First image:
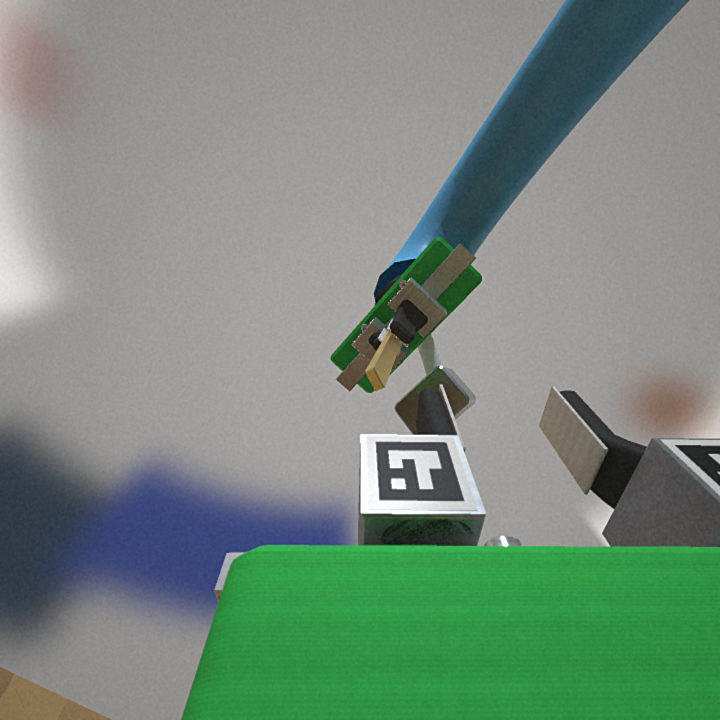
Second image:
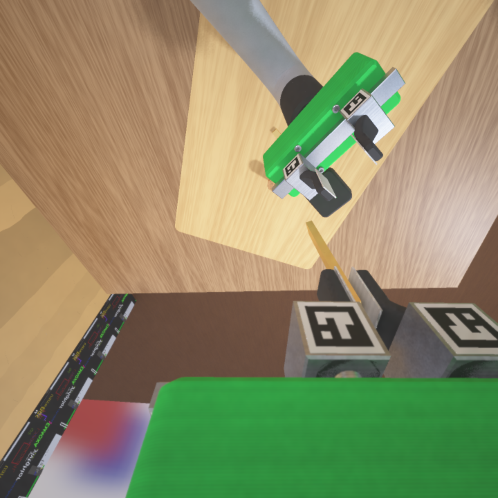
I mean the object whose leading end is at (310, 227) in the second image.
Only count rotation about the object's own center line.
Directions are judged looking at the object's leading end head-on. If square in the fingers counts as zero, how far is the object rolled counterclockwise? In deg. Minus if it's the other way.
-21
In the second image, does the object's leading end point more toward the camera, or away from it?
Away
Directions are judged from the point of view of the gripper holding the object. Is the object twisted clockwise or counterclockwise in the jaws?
Counterclockwise
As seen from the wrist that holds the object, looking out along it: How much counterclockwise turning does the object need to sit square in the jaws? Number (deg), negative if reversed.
-21
